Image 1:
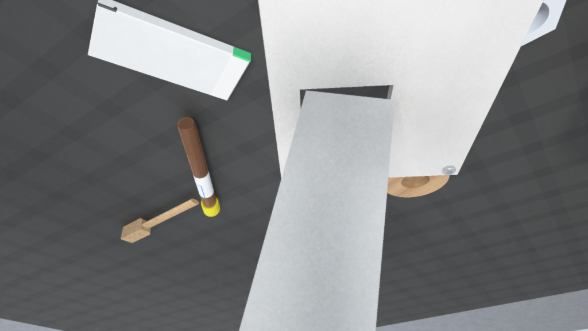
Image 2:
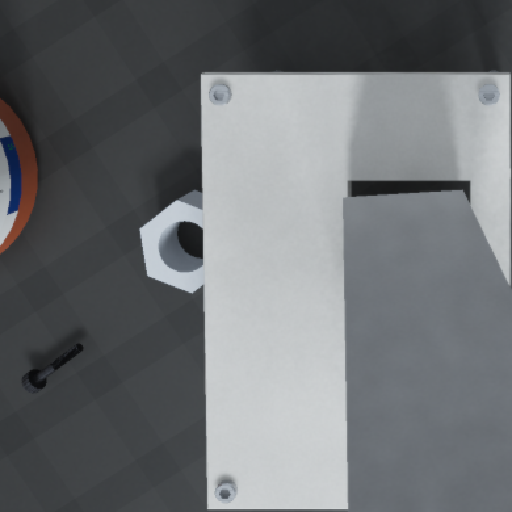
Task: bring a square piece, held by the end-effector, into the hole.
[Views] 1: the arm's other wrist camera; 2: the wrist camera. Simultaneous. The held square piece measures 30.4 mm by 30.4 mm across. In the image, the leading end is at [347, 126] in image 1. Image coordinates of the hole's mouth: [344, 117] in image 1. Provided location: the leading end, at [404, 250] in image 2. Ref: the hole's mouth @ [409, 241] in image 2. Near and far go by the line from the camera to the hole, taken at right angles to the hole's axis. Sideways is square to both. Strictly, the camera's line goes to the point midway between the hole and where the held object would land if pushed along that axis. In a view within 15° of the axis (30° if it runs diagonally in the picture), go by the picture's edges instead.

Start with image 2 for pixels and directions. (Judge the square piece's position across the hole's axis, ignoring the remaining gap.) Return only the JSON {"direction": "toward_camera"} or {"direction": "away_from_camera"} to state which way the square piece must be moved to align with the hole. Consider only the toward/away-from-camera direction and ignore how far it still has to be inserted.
{"direction": "toward_camera"}

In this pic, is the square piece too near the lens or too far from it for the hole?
Too far

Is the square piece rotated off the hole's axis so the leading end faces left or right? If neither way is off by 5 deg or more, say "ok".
Left

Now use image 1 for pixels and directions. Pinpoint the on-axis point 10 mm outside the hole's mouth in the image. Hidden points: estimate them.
[346, 138]

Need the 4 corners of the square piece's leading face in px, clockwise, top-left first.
[306, 90], [394, 99], [383, 158], [307, 148]

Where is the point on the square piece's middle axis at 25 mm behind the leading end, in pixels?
[337, 179]

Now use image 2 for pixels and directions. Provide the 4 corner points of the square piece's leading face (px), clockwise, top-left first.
[342, 197], [462, 189], [462, 301], [344, 312]

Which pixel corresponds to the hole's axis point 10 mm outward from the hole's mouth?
[403, 253]

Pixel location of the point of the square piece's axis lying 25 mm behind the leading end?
[413, 294]

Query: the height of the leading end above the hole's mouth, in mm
4.9

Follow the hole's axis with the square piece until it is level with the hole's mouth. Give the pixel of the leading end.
[406, 244]

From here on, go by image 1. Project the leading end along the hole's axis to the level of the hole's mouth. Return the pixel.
[345, 116]

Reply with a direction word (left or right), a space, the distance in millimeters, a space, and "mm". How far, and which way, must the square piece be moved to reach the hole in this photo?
left 0.7 mm

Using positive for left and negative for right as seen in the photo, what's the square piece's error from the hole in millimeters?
-0.7 mm
